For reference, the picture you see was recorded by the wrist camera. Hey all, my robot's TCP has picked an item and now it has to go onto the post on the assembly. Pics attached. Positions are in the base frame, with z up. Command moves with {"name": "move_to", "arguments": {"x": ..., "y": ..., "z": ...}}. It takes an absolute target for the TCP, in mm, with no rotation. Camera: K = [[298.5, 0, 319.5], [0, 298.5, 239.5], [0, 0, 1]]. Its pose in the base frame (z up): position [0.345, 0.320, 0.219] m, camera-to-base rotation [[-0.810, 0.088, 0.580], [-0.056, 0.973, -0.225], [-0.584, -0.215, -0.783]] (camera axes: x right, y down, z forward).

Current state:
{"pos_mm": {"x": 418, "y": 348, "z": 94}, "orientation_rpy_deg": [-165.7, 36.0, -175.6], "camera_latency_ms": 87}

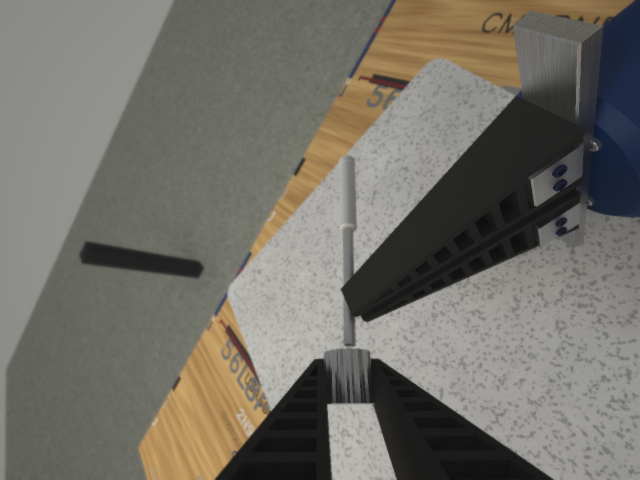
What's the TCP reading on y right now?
348
